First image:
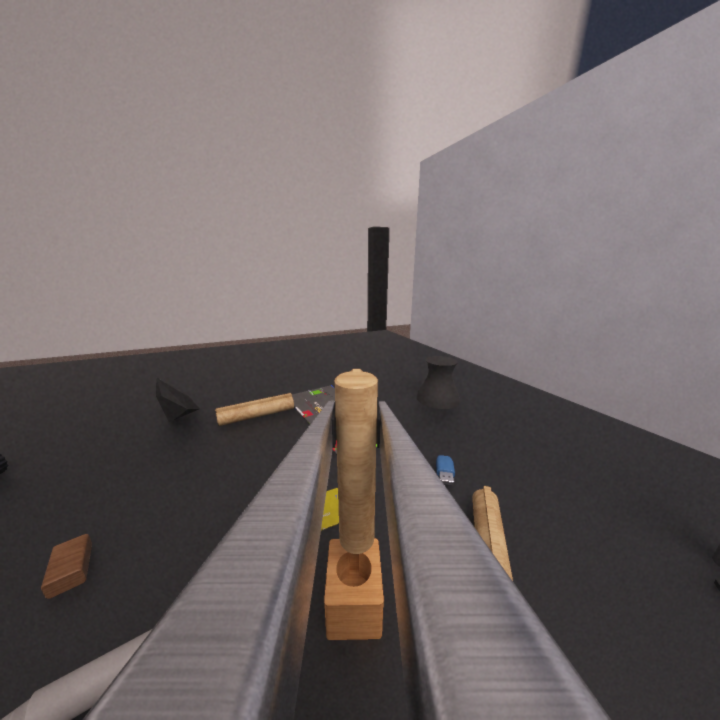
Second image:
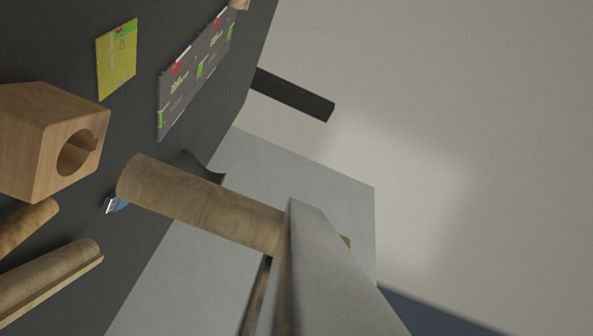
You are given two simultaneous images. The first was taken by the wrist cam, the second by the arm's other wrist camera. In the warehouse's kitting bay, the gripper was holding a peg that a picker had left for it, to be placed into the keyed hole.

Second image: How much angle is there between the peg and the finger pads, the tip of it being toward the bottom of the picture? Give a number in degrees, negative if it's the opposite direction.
0

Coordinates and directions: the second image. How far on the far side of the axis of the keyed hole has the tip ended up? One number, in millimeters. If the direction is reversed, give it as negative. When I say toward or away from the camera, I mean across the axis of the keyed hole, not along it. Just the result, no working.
2.6

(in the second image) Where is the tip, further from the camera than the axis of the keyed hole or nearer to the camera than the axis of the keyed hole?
further

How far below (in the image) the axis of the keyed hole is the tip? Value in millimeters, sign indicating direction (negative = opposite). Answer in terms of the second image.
0.5

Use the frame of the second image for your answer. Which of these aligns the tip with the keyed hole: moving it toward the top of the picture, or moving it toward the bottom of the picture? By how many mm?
up, 0.5 mm

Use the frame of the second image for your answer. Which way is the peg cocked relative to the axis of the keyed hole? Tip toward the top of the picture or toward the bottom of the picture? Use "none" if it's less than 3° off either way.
none
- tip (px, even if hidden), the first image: [356, 538]
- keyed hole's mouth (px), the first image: [354, 567]
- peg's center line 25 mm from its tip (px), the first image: [356, 503]
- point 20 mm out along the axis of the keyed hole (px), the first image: [353, 541]
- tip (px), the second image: [128, 174]
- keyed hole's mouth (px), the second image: [76, 152]
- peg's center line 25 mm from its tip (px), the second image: [186, 197]
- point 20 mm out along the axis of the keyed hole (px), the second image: [126, 172]
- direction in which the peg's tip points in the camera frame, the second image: [-0.91, -0.39, -0.13]
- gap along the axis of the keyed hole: 20.0 mm
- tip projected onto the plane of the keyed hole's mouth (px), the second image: [78, 154]
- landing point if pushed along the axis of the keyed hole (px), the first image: [356, 564]

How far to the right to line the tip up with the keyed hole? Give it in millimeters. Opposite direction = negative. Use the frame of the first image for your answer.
-1.7

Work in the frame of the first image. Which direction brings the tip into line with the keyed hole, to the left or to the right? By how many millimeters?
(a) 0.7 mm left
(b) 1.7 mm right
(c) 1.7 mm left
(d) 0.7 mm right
c
